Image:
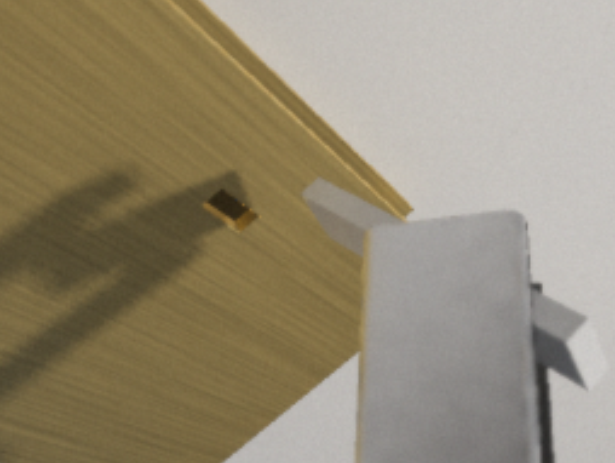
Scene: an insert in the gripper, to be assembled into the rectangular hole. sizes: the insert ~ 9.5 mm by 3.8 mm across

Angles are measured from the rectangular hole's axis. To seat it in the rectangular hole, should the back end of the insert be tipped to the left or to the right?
left

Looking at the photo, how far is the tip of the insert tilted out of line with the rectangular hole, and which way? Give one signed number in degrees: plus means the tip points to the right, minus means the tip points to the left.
-17°

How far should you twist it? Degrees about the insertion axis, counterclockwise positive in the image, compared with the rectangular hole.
+14

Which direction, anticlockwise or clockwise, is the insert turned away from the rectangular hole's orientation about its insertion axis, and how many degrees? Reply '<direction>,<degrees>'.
clockwise,14

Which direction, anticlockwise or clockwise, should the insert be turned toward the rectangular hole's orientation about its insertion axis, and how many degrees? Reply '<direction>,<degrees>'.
anticlockwise,14

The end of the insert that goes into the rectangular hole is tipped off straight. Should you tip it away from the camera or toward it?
toward

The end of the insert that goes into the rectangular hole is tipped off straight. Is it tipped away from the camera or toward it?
away

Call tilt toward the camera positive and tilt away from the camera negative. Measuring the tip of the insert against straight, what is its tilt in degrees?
-14°

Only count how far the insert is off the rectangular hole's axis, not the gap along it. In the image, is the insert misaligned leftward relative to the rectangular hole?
No

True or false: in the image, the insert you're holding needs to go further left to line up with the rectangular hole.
True

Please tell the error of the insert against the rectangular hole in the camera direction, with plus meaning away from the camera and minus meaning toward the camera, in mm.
-5.0 mm

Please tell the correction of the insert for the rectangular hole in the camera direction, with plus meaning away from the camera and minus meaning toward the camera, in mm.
+5.0 mm

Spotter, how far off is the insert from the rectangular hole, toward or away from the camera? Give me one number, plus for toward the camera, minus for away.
+5.0 mm
